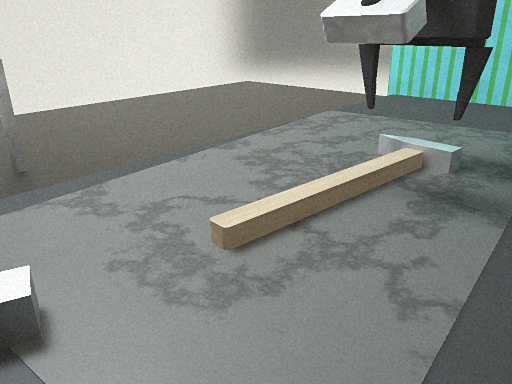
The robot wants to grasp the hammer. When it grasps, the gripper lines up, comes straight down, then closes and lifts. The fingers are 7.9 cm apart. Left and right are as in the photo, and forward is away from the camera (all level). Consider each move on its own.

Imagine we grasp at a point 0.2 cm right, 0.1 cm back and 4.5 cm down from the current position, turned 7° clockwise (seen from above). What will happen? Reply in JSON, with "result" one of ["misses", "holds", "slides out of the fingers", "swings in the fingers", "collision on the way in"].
{"result": "holds"}

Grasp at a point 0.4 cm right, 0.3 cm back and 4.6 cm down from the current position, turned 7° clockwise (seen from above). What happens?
It's held firmly, and lifts cleanly.

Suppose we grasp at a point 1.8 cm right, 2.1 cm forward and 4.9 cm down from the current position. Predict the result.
A finger hits the hammer on the way in.

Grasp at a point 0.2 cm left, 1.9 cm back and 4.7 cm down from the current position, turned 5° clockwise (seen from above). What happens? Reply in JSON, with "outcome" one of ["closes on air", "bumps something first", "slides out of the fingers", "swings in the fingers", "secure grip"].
{"outcome": "secure grip"}

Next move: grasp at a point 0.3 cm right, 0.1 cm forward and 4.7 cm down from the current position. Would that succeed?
Yes
